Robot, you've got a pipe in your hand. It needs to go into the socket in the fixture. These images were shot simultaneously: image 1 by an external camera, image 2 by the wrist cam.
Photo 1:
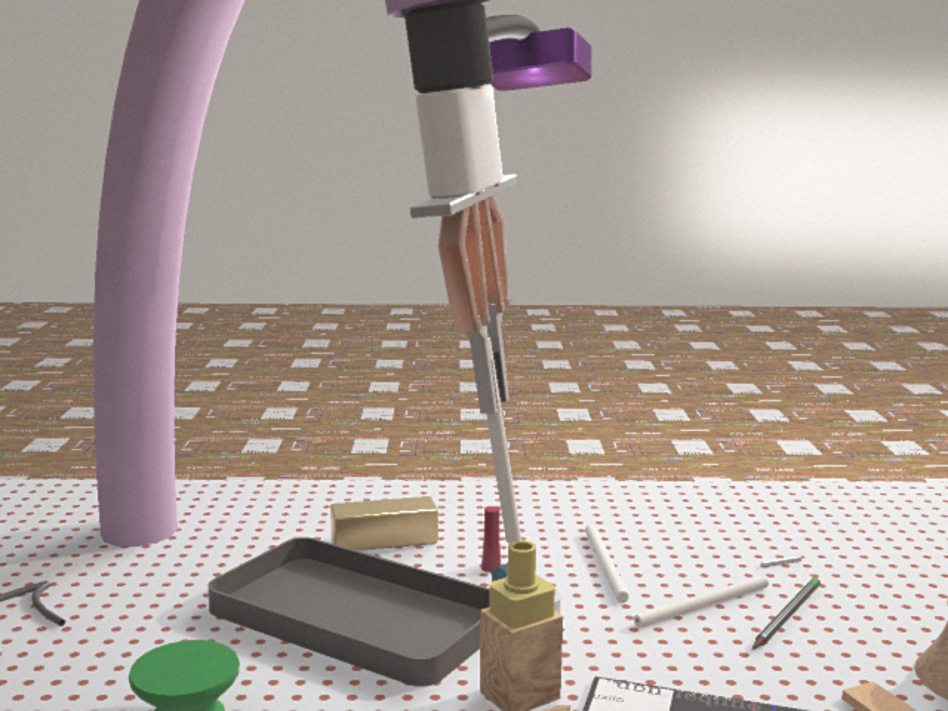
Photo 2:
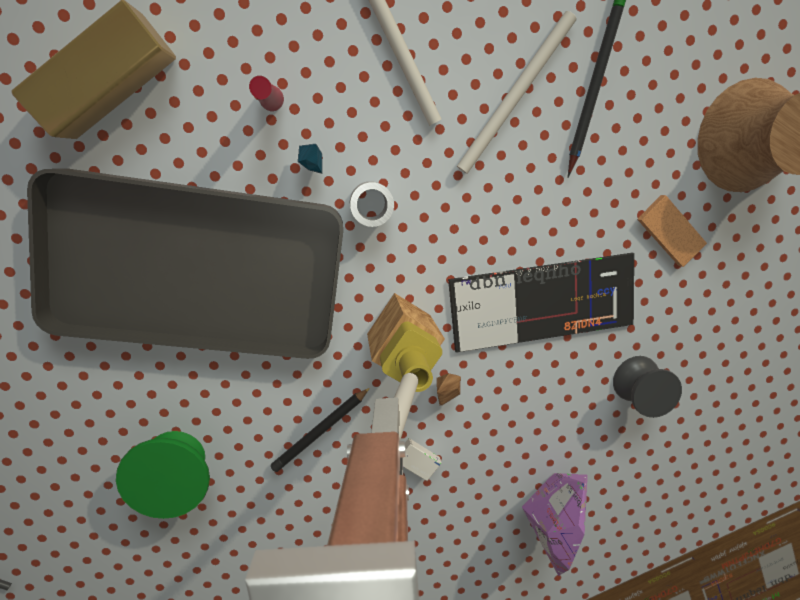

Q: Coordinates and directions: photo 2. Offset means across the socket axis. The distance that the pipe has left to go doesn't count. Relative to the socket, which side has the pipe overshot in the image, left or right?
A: Left
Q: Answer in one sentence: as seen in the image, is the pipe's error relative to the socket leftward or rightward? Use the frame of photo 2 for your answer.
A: Its error is leftward.
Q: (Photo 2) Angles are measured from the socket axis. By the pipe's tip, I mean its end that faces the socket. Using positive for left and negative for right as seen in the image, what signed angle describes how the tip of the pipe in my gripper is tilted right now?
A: -10.4°
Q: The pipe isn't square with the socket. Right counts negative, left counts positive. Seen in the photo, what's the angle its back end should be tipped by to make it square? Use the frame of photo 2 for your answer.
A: -10.4°
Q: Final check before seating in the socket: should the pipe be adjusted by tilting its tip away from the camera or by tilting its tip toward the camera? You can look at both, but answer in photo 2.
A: It should be adjusted by tilting its tip 12.1° toward the camera.
